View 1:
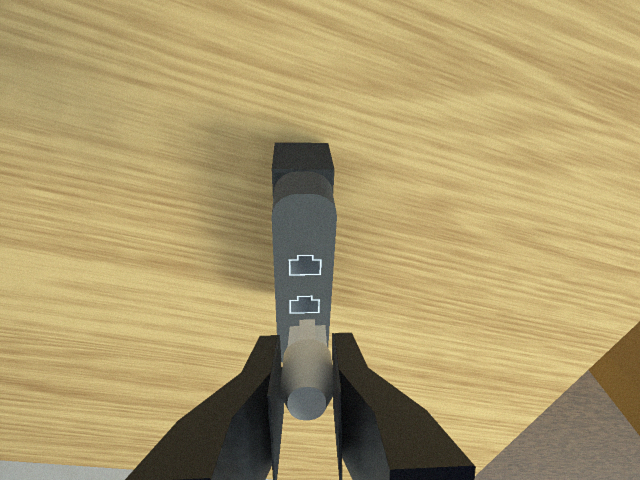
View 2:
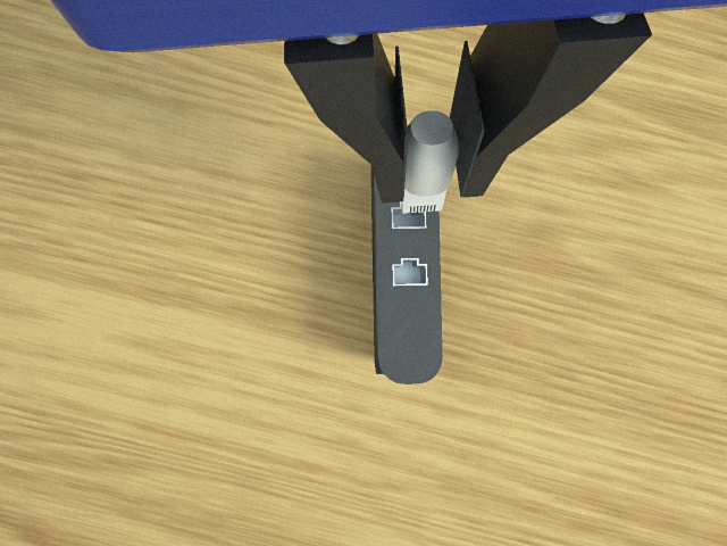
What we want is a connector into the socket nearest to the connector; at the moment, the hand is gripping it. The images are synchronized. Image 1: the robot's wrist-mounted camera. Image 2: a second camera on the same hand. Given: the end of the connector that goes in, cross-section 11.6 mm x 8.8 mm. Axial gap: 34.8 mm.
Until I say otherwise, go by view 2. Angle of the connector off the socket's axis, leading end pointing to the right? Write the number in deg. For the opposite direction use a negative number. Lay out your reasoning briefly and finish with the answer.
Leading end at (421, 202)
30 mm back along its center line: (430, 138)
If it were straight, that would be at (438, 178)
The difference has a component of 6.7 px to the left
At about 4.3 px/mm, that's 6.7 / 4.3 = 1.6 mm
Its rear end leans asin(1.6 / 30) = 3° that way, so its leading end points to the right
Answer: 3
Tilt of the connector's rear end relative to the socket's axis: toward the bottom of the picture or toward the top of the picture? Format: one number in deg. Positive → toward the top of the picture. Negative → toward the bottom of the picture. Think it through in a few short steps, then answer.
Leading end at (421, 202)
30 mm back along its center line: (430, 138)
If it were straight, that would be at (438, 178)
The difference has a component of 42.1 px toward the top of the picture
At about 4.28 px/mm, that's 42.1 / 4.28 = 9.8 mm
Its rear end leans asin(9.8 / 30) = 19° that way, so its leading end points toward the bottom of the picture
Answer: 19
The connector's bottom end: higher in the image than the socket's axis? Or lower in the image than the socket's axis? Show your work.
Leading end at (421, 202), socket at (408, 217)
Gap along the axis ≈ 34.8 mm
Pushed straight in, it lands at (408, 219)
Its miss has a component of 1.8 px toward the bottom of the picture
Scale that way ≈ 2.61 px/mm
Offset = 1.8 / 2.61 = 0.7 mm
Answer: lower
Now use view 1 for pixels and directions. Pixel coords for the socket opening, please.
(305, 267)
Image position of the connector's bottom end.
(307, 334)
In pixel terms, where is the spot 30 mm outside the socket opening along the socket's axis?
(307, 322)
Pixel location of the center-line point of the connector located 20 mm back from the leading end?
(307, 370)
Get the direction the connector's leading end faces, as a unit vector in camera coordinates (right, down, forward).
[-0.03, -0.25, 0.97]
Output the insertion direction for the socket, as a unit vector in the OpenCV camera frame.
[-0.07, -0.55, 0.83]
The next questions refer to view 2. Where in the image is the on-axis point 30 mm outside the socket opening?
(419, 203)
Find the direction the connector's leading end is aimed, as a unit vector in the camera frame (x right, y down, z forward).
[0.04, 0.36, 0.93]
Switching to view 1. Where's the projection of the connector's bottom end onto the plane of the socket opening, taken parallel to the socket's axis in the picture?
(304, 268)
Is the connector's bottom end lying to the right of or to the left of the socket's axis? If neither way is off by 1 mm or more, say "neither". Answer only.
neither
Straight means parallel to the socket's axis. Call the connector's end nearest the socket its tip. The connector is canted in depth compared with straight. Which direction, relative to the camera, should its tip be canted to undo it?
Toward the camera
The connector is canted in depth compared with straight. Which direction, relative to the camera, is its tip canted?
Away from the camera
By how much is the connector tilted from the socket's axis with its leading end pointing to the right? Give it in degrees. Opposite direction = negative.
2
